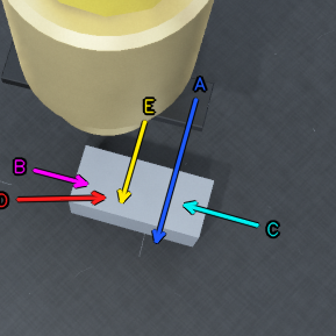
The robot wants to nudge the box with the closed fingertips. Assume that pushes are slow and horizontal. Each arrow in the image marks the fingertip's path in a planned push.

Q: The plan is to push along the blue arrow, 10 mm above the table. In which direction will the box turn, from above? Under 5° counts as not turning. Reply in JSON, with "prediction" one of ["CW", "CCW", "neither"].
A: {"prediction": "CW"}
